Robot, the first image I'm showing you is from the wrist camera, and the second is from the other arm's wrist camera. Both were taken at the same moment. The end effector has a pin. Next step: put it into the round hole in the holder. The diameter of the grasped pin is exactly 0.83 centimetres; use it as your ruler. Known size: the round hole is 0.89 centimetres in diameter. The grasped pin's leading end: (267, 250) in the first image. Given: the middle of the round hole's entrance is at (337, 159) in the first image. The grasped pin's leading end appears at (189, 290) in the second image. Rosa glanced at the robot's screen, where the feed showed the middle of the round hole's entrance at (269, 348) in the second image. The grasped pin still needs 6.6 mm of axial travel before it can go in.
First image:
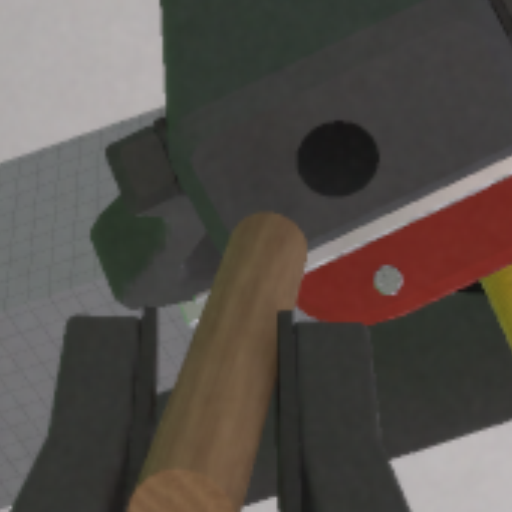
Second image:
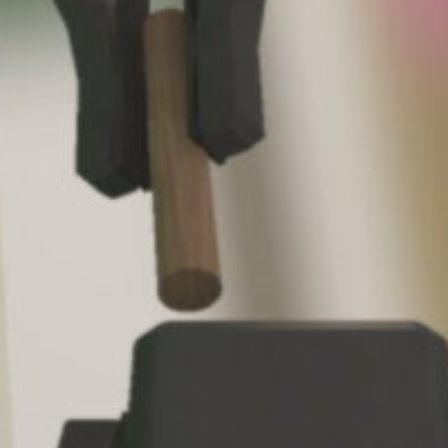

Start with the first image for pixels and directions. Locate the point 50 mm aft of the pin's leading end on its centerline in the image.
(190, 492)
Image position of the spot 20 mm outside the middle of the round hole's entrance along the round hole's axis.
(360, 253)
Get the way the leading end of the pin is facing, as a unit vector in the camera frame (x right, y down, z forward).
[0.13, -0.12, 0.98]
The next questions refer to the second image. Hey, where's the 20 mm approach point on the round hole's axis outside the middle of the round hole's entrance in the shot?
(271, 212)
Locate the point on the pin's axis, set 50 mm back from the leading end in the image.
(170, 45)
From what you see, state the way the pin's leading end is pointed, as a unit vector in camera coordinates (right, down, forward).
[0.12, 0.60, -0.79]
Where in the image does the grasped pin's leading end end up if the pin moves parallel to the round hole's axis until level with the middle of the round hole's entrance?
(187, 338)
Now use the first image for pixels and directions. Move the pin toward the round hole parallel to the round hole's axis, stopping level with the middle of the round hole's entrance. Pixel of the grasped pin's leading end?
(263, 219)
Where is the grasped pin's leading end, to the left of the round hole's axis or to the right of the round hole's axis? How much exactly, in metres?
left, 0.009 m
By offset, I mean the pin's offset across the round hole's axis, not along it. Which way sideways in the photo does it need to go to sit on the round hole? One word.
right
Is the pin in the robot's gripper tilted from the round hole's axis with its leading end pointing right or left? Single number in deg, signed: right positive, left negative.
10
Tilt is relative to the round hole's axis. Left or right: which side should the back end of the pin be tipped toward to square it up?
Right
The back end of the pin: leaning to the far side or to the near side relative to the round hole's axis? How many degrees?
near side, 9 deg
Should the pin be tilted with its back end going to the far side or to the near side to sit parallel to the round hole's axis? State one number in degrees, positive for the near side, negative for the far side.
-9
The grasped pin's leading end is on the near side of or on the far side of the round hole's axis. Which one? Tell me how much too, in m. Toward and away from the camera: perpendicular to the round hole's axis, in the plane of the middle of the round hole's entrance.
far side, 0.005 m
